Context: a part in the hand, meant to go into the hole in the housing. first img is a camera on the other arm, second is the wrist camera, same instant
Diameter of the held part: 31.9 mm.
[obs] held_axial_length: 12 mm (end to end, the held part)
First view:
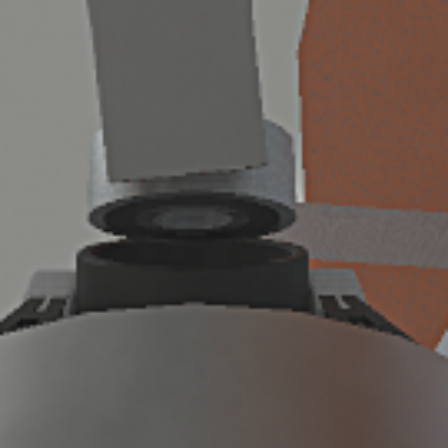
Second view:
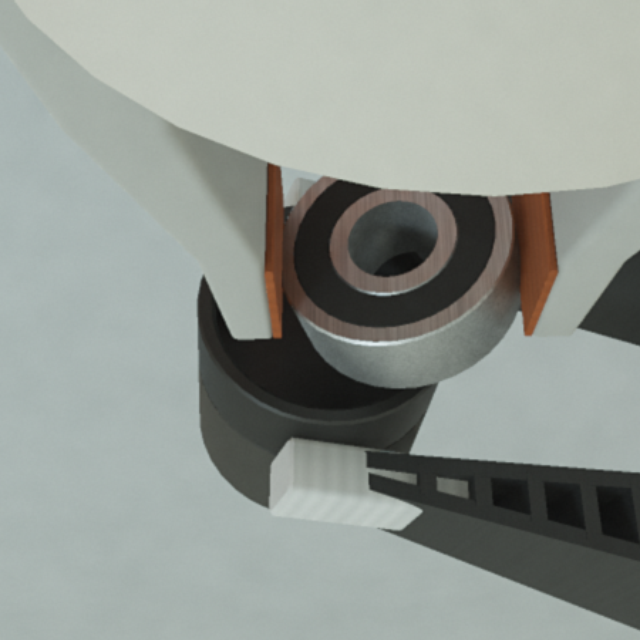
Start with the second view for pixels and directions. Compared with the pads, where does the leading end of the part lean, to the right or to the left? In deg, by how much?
15° right

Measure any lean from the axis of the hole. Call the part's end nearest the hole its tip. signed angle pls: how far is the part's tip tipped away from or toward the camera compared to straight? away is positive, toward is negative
+5°

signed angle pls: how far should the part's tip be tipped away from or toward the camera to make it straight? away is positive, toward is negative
-5°

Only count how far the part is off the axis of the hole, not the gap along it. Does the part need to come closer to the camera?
Yes.

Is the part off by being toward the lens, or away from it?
Away from the lens, 2.4 mm.

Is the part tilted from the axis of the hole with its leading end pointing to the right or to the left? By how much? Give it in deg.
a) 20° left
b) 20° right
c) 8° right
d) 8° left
b
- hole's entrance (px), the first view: (193, 249)
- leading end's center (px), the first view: (192, 220)
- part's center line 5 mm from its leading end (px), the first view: (192, 188)
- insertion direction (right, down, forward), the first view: [0.01, 1.00, 0.03]
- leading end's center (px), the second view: (410, 287)
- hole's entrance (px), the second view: (328, 305)
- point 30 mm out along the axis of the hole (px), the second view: (353, 172)
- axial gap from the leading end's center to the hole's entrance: 6.1 mm
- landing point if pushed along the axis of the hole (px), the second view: (403, 310)
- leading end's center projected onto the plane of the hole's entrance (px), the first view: (192, 260)

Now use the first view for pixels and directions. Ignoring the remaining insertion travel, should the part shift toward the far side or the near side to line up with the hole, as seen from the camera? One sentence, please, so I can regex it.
It should shift toward the far side.

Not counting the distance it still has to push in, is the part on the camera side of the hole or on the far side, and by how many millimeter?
On the camera side, 10.9 mm.
